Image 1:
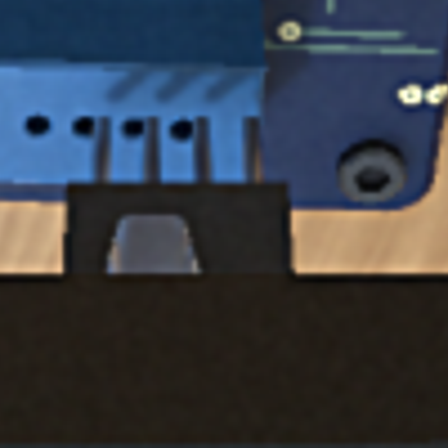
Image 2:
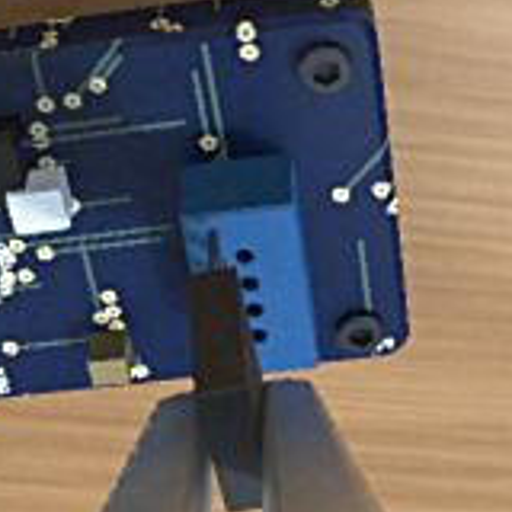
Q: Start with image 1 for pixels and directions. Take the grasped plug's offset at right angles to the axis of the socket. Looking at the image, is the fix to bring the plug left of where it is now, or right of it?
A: The fix is to bring it left.
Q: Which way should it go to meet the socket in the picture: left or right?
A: Left
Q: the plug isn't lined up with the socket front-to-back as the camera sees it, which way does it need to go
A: back, away from the camera
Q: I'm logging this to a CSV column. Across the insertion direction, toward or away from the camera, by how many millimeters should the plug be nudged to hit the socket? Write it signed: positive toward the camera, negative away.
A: -2.0
